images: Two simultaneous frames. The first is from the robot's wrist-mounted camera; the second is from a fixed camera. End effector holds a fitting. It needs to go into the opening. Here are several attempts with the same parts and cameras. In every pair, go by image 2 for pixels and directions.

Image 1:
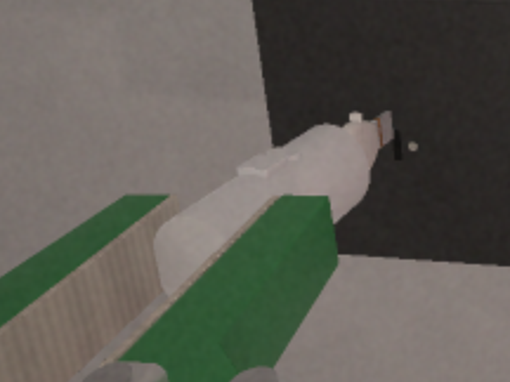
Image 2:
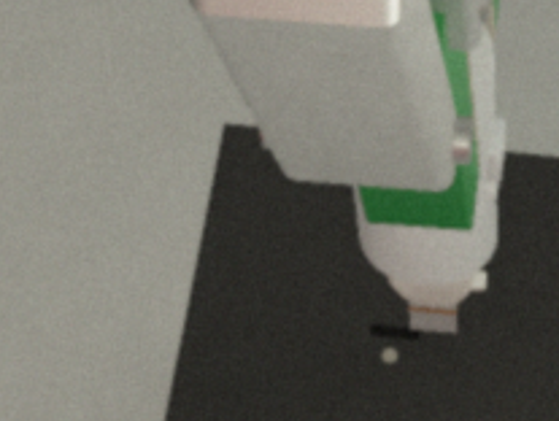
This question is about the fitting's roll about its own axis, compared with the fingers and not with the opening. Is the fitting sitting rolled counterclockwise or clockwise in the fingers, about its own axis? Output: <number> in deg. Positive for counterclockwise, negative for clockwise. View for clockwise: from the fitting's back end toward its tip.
0

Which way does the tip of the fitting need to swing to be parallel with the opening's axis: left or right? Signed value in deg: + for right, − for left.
1

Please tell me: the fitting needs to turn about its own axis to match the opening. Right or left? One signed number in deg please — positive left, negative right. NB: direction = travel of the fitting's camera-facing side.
1

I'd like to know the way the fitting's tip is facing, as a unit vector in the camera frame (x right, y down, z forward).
[0.00, 0.45, 0.89]

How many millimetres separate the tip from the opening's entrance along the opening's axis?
1.7 mm

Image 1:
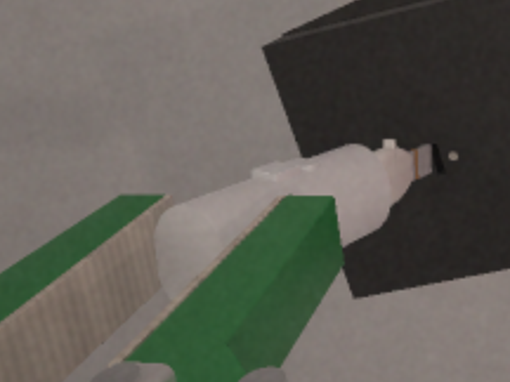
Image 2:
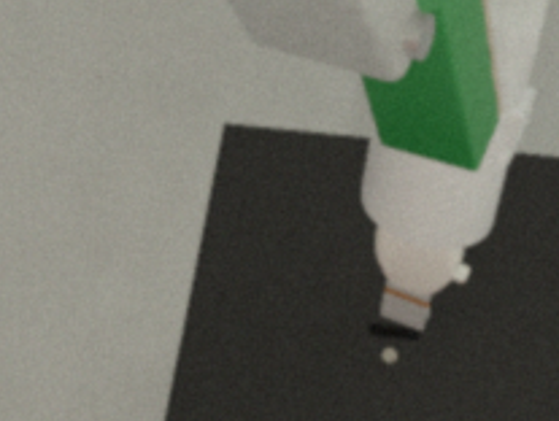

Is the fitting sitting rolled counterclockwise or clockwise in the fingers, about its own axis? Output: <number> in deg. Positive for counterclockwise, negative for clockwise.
-1

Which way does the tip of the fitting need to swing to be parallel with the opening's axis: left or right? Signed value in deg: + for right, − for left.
13

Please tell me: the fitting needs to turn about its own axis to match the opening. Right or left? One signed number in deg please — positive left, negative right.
-13

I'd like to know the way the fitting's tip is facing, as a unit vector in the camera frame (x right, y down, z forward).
[-0.18, 0.59, 0.79]

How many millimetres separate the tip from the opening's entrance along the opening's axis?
1.6 mm
